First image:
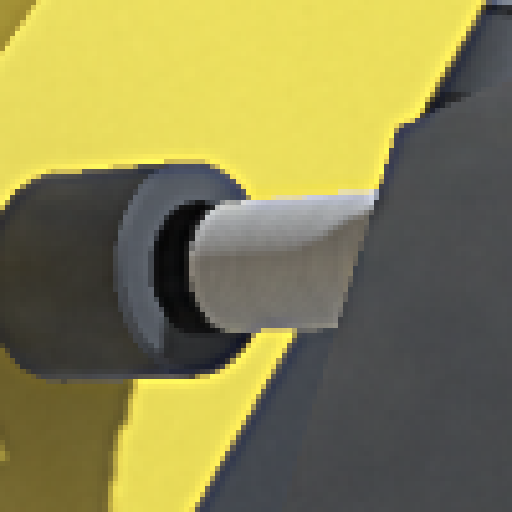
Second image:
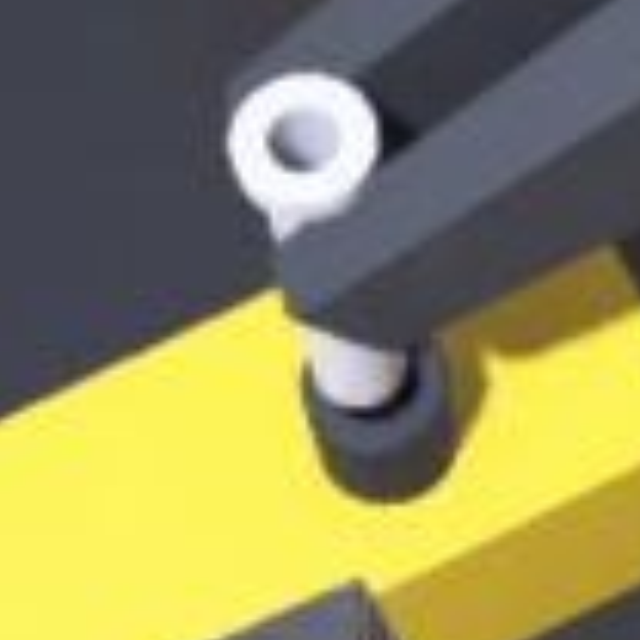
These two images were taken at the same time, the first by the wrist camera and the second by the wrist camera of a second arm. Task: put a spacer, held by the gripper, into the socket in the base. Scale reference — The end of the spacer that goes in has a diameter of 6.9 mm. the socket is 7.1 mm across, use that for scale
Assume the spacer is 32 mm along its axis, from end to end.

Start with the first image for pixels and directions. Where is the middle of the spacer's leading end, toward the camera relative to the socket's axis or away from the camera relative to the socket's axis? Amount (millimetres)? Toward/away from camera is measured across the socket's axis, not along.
Away, 1 mm

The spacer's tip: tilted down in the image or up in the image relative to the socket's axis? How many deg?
0°

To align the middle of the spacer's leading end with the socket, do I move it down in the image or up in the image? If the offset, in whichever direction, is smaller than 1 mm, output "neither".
neither
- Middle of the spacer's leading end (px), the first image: [236, 266]
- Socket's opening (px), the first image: [199, 268]
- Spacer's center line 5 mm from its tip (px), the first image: [304, 262]
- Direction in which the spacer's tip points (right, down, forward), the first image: [-0.78, 0.14, 0.62]
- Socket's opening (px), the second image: [373, 379]
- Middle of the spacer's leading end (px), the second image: [359, 364]
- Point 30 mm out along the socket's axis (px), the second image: [325, 177]
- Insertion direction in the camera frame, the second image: [0.04, 0.30, 0.95]
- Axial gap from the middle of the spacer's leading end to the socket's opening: 2 mm
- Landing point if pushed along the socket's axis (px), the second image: [361, 374]
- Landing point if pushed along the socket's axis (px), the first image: [212, 268]

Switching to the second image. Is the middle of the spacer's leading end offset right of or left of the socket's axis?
Left
